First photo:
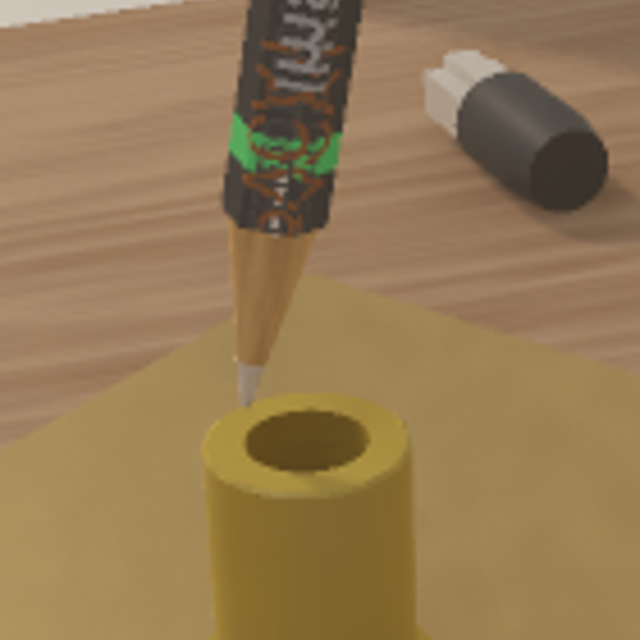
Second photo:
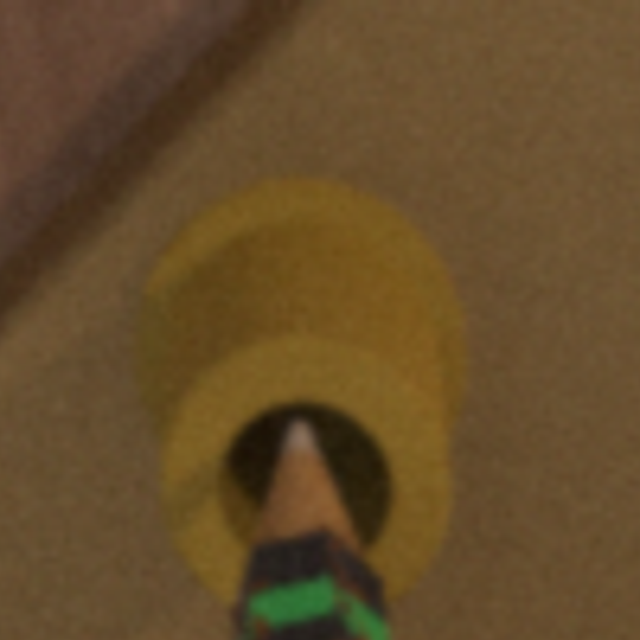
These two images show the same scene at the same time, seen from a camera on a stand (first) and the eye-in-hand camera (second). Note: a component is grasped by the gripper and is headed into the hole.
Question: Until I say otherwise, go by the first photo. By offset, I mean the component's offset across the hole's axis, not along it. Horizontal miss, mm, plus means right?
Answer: -5 mm

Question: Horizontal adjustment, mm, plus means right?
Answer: 5 mm

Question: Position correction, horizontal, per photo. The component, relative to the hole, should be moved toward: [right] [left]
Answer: Right

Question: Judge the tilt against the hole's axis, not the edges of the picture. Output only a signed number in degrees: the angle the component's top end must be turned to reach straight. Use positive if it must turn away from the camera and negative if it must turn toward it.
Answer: -2

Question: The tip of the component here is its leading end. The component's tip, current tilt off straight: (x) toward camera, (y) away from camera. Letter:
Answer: x

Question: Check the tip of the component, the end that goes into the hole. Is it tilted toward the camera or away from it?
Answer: Toward the camera

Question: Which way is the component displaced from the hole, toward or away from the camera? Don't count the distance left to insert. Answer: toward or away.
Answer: toward

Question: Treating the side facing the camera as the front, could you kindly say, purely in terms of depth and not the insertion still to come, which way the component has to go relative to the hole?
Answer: Toward the back

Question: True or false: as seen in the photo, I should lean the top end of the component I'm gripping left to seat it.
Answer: True

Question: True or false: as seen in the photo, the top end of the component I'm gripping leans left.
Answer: False
